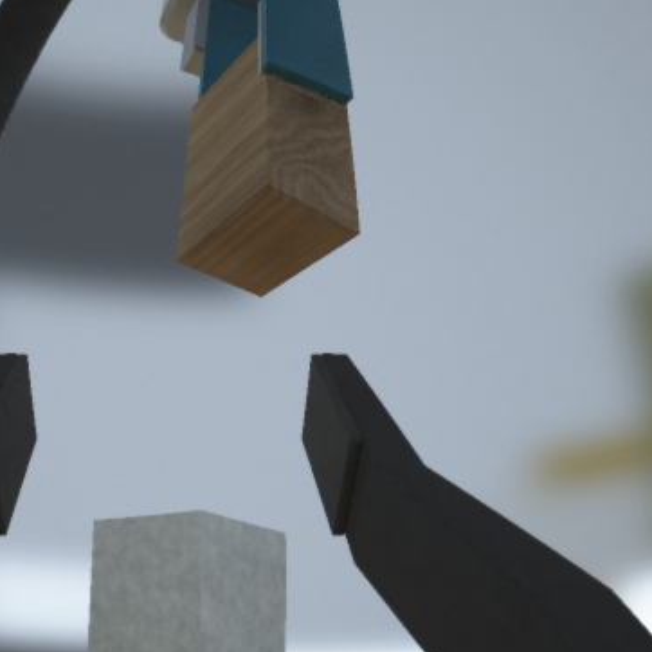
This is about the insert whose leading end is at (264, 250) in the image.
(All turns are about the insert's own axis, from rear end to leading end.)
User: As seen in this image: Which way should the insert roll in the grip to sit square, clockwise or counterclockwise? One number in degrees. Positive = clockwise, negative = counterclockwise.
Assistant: -10

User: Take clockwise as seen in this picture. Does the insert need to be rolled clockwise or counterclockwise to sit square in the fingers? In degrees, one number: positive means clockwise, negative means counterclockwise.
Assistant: -10
